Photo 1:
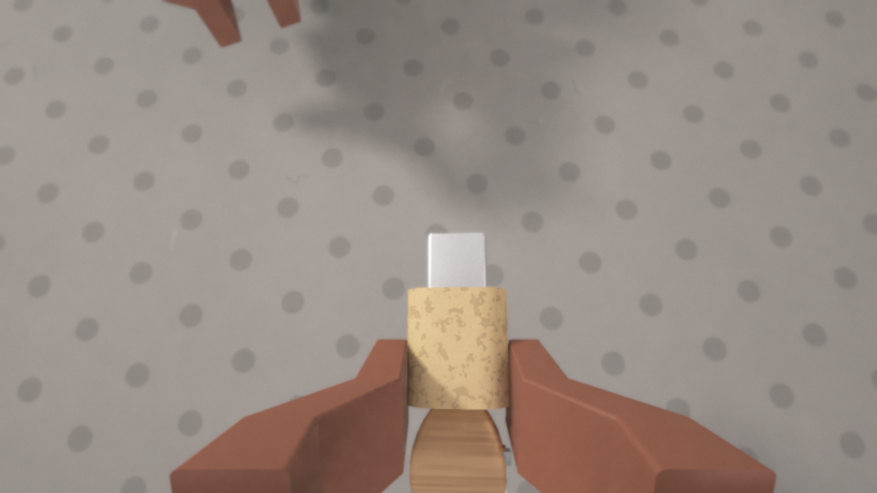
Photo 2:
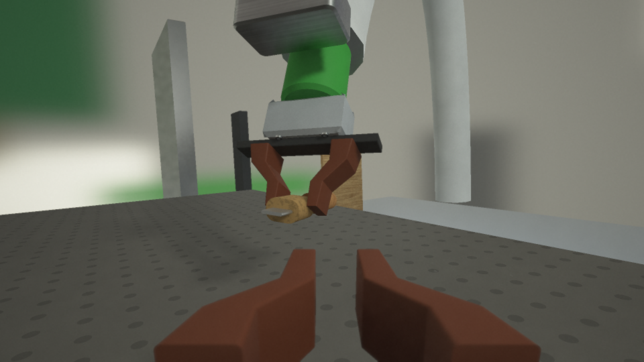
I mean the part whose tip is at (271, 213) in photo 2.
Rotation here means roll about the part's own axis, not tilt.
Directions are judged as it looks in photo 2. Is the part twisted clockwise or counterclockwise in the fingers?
clockwise

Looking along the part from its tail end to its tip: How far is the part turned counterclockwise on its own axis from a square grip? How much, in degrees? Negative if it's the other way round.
+6.5

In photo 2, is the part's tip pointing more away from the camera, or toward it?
toward
